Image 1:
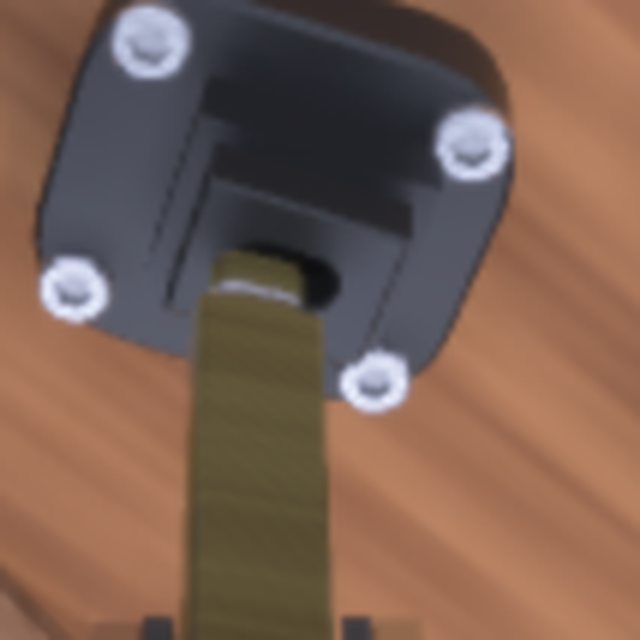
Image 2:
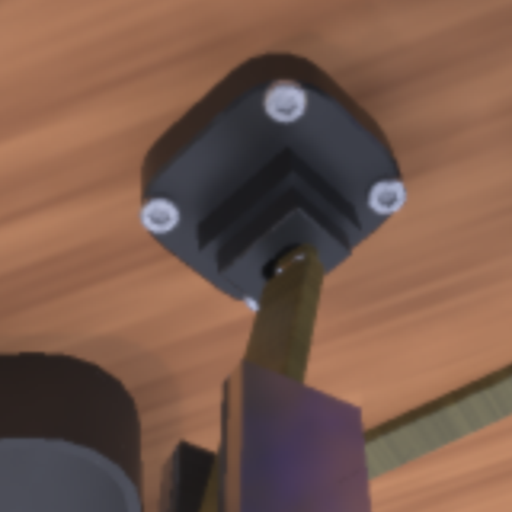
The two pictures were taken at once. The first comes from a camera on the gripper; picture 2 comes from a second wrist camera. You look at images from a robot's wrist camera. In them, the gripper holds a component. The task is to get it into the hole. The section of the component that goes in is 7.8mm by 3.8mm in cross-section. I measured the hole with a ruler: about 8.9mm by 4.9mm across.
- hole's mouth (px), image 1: (284, 277)
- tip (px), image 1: (256, 271)
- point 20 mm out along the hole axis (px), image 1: (267, 410)
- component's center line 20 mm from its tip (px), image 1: (256, 453)
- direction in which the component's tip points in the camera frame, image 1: [0.00, -0.72, 0.69]
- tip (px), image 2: (298, 259)
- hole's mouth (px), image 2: (285, 265)
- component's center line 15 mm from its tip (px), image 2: (286, 311)
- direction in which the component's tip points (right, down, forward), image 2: [0.16, -0.51, 0.85]
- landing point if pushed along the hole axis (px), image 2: (297, 256)
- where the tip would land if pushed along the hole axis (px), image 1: (256, 266)
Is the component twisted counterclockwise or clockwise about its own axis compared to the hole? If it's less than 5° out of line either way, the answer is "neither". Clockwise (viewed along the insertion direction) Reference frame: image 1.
neither
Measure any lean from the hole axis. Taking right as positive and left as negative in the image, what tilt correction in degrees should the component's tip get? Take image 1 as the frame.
6°
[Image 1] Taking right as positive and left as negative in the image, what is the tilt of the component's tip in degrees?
-6°
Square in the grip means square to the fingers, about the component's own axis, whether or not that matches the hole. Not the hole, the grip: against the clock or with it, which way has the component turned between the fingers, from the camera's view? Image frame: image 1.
with
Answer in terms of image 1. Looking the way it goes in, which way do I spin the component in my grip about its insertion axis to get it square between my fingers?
Counterclockwise
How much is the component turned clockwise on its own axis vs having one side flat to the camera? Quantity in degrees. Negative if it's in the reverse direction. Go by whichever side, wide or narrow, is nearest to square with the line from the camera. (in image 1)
+18
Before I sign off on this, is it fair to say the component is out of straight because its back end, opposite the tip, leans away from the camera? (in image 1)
Yes
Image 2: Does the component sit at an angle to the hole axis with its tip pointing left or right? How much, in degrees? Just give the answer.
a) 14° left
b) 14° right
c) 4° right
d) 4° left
b
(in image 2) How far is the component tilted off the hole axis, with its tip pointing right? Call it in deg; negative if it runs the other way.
+14
